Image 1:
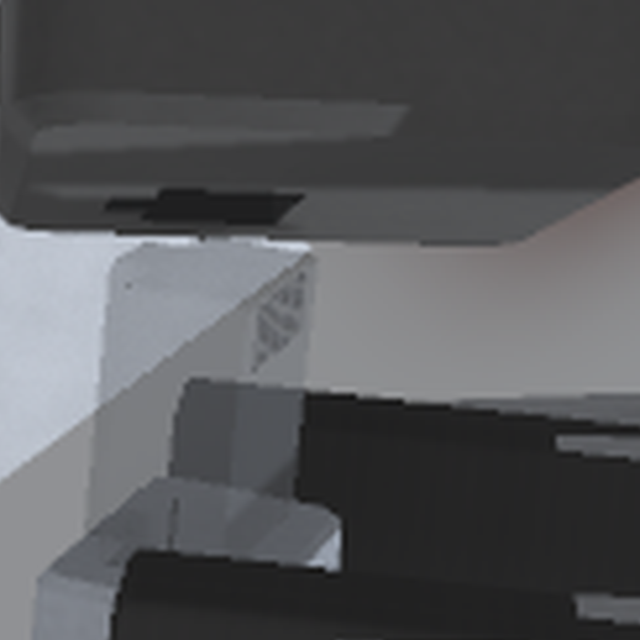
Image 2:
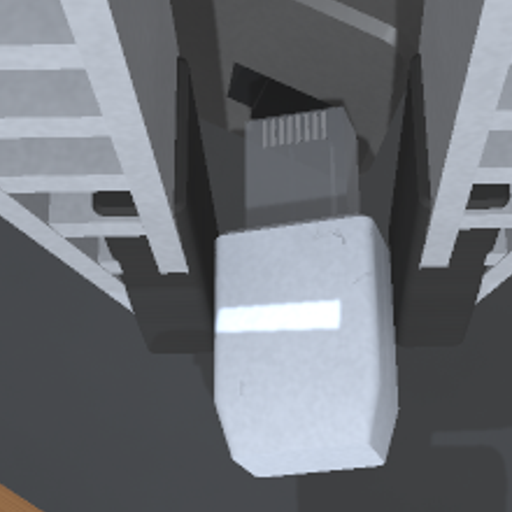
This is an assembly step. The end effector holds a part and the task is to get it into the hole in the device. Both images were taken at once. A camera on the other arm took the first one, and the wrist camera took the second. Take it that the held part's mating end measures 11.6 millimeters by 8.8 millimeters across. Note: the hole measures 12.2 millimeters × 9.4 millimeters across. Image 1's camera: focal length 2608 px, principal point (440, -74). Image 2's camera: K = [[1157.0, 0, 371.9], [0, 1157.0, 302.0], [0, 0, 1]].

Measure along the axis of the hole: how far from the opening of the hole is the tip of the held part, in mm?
2.6 mm

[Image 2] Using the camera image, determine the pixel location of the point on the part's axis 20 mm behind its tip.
(305, 284)

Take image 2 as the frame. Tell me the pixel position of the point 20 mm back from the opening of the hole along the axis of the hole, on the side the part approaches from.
(211, 235)

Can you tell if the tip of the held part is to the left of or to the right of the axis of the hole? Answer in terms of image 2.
right

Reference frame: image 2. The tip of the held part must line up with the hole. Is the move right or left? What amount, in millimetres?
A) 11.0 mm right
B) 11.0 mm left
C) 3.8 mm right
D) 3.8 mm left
D

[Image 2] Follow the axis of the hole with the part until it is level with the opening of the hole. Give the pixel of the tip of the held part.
(309, 110)

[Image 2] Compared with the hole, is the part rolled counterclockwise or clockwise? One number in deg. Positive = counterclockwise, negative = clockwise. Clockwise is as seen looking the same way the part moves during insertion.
25

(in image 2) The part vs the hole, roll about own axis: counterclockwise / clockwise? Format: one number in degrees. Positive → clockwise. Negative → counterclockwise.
-25

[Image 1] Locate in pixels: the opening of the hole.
(220, 208)

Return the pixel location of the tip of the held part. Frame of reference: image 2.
(301, 127)

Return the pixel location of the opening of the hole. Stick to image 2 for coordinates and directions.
(278, 100)

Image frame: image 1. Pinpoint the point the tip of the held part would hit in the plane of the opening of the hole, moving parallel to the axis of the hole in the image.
(226, 218)

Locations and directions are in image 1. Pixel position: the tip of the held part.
(225, 268)

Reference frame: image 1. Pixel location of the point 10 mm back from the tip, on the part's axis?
(206, 450)

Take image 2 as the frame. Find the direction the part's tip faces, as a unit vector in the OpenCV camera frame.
[-0.04, -0.92, 0.38]

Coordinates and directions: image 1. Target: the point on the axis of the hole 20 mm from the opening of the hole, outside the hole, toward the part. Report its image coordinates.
(208, 611)

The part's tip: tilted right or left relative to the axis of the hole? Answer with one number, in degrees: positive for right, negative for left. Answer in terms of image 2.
-23
